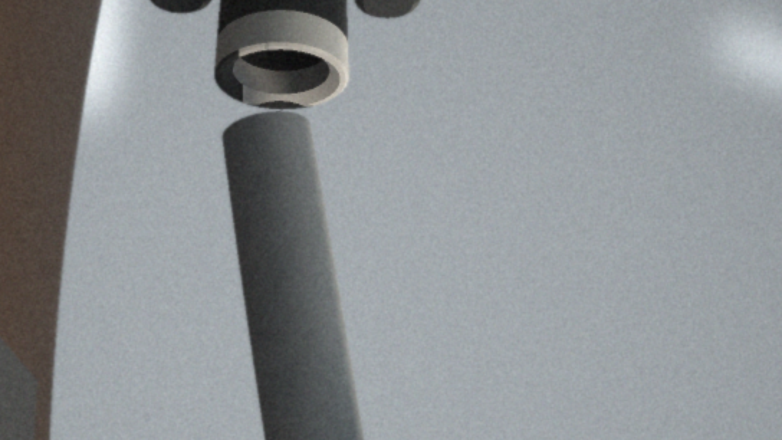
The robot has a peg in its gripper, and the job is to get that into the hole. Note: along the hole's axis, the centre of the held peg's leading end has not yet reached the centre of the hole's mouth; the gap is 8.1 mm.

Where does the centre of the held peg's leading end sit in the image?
(266, 132)
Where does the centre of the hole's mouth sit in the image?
(281, 80)
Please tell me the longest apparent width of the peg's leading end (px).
89 px
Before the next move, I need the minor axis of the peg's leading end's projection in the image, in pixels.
38 px
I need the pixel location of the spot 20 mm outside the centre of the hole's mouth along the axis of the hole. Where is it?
(278, 196)
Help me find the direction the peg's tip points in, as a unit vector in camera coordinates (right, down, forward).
[-0.16, -0.98, 0.14]
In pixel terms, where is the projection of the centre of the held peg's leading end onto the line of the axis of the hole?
(279, 125)
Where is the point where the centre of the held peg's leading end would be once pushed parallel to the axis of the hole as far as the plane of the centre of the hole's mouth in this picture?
(268, 87)
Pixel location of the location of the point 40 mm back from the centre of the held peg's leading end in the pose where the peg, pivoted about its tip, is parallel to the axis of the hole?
(260, 388)
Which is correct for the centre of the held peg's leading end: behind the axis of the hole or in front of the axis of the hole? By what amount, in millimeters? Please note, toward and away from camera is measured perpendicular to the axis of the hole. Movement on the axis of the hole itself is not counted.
behind, 2.6 mm
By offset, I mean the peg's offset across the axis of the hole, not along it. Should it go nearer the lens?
Yes
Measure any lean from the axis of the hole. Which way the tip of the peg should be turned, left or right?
It should be turned to the right.
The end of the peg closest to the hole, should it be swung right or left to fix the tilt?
It should be swung right.
